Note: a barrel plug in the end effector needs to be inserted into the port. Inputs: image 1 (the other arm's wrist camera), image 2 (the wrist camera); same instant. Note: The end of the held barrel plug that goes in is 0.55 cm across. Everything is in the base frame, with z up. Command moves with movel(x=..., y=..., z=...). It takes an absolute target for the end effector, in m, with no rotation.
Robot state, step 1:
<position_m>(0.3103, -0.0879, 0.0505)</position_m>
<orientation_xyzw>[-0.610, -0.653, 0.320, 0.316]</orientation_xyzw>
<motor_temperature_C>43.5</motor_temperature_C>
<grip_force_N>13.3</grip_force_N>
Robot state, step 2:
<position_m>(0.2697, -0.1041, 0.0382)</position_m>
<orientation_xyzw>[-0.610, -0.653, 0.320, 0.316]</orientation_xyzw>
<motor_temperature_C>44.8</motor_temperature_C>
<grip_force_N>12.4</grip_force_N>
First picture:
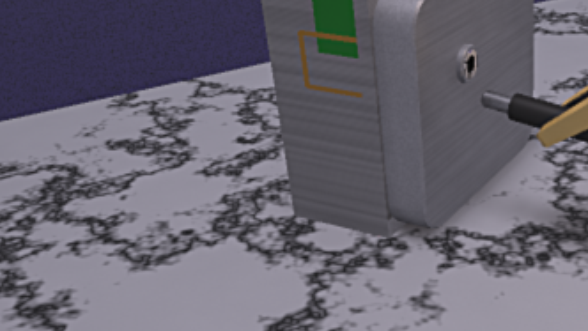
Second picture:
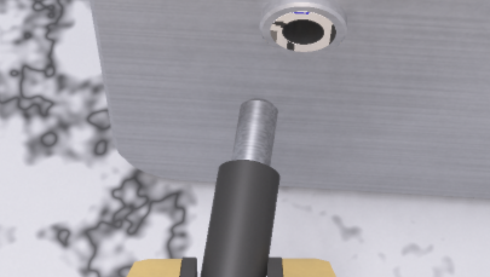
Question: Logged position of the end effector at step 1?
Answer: (0.3103, -0.0879, 0.0505)
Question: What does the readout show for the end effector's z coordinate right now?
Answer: 0.0382
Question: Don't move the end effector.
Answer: movel(x=0.2697, y=-0.1041, z=0.0382)
